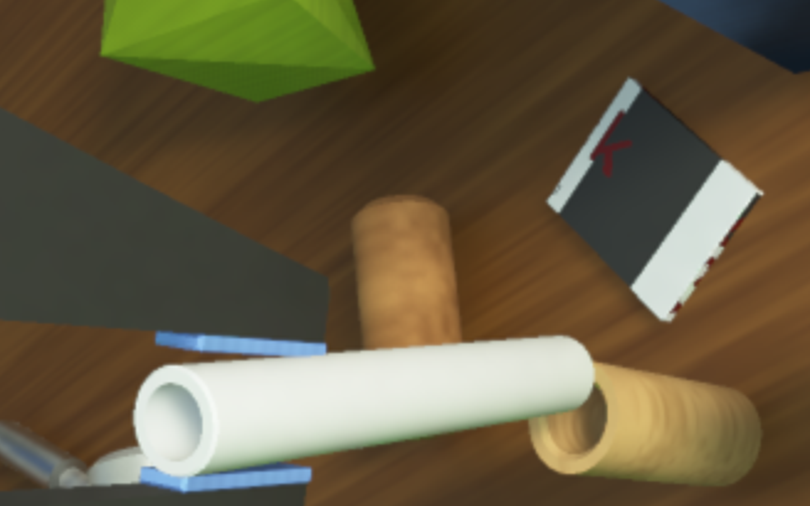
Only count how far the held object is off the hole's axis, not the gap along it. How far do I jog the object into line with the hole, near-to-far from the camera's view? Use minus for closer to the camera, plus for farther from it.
+1.5 mm

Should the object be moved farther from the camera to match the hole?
Yes

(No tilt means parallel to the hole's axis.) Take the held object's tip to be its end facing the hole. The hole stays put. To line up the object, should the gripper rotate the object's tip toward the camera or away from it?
Rotate the tip 11° toward the camera.

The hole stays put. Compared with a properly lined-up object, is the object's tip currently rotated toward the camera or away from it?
The tip is rotated 11° away from the camera.

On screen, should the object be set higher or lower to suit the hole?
lower

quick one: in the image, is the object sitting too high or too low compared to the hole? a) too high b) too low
a

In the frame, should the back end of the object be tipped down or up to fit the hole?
up
